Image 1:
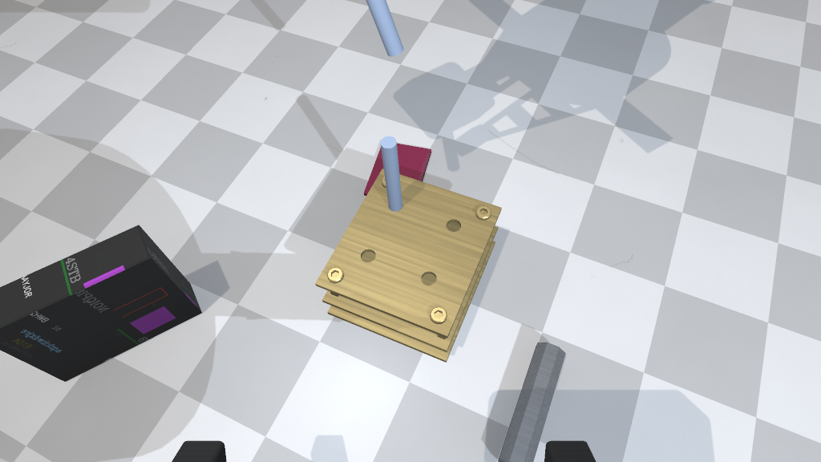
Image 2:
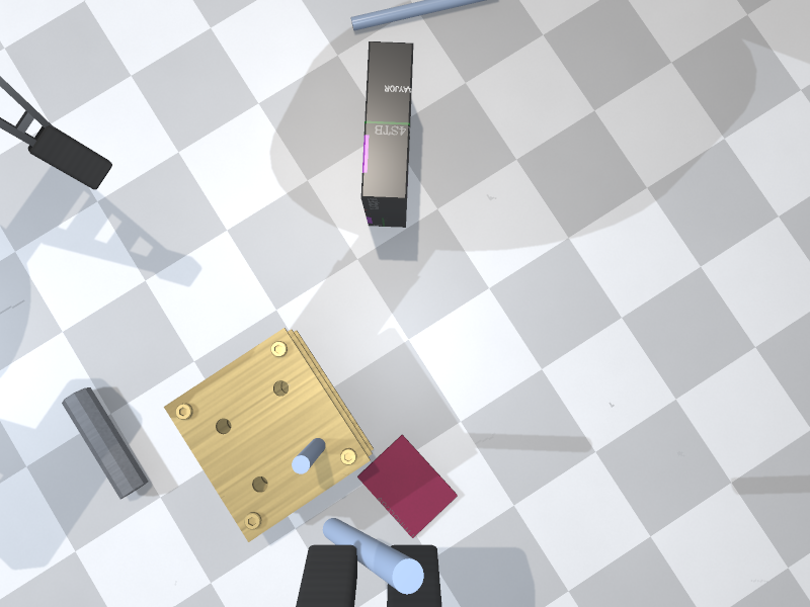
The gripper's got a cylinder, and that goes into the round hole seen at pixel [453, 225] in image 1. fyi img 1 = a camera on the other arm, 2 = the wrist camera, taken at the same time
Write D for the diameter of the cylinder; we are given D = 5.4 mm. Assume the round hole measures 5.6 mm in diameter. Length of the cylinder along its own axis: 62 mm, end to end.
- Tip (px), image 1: (395,51)
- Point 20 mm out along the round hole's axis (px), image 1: (455,194)
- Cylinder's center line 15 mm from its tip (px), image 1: (378,6)
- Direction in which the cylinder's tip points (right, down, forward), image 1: [0.32, 0.64, 0.70]
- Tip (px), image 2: (333,528)
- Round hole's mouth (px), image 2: (260,484)
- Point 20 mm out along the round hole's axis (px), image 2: (245,497)
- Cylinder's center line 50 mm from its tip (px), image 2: (387,563)
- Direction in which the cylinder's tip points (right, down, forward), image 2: [-0.30, 0.22, 0.93]
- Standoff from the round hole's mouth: 59.4 mm
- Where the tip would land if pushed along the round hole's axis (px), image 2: (351,480)
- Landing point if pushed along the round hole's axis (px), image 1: (404,171)
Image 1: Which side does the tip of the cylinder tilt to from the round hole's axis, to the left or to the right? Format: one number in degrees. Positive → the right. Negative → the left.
+16
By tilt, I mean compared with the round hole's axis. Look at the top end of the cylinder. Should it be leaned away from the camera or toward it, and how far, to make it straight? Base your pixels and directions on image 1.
Toward the camera, 11 degrees
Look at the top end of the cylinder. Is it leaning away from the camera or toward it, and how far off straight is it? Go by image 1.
Away from the camera, 11 degrees
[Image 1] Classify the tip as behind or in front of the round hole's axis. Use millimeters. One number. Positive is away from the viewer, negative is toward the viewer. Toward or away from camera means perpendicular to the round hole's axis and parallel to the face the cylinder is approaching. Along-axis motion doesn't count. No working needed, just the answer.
+26.3
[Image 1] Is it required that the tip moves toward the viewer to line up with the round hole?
Yes
